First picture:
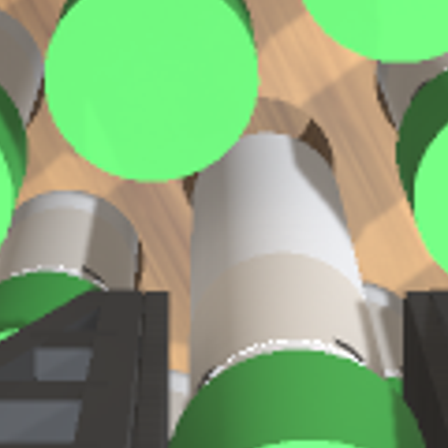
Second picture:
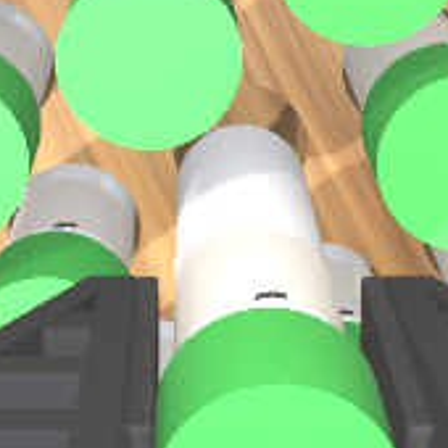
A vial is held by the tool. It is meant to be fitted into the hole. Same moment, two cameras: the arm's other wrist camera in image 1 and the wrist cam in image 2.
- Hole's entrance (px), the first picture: (258, 171)
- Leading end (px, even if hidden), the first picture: (265, 201)
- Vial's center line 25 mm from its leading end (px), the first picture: (275, 290)
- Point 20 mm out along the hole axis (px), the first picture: (264, 232)
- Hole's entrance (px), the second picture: (240, 147)
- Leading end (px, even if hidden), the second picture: (240, 184)
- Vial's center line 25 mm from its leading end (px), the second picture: (249, 260)
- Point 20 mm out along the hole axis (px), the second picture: (246, 198)
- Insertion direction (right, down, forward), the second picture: [0.00, -0.19, 0.98]
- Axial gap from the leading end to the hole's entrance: 12.5 mm
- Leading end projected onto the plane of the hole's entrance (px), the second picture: (237, 153)
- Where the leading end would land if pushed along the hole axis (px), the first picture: (261, 165)
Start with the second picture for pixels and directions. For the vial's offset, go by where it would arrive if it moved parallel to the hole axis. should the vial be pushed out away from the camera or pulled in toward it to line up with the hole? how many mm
pulled in toward the camera, 0.7 mm
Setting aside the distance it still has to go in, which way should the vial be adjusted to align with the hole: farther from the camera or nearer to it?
Nearer
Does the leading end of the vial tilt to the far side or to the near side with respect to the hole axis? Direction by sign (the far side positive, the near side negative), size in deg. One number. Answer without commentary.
0
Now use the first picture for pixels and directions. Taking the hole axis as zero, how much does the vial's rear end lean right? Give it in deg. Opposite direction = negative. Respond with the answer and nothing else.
0
